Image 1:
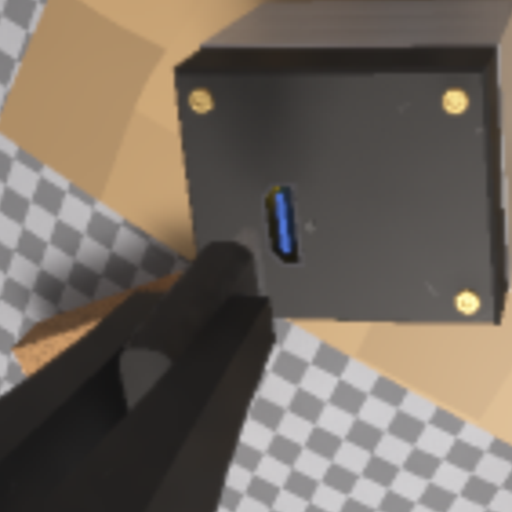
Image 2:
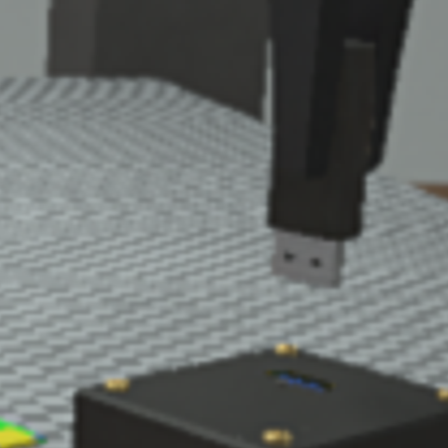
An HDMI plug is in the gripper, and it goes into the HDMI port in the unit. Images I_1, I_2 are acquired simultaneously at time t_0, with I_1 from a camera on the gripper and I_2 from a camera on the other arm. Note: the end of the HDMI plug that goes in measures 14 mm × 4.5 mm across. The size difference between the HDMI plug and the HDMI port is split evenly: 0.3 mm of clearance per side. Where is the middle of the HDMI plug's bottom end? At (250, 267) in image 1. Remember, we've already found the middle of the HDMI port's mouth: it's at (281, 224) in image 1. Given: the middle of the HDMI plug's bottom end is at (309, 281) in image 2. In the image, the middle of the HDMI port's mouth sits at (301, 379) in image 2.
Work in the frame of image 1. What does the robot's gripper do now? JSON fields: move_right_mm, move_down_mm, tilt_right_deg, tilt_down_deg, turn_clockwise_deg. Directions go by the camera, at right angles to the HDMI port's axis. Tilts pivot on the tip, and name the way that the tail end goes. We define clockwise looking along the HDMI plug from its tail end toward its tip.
{"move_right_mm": 0.0, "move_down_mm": 0.0, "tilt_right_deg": 0, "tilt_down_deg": 0, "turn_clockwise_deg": 0}
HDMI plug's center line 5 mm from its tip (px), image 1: (241, 280)
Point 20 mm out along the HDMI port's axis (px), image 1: (247, 271)
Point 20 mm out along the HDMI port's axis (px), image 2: (309, 272)
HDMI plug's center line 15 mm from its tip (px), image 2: (315, 199)
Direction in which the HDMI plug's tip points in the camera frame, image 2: [-0.01, 0.97, 0.25]
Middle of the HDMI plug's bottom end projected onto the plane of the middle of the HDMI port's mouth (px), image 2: (301, 379)
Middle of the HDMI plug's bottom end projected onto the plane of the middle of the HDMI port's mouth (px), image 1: (281, 224)
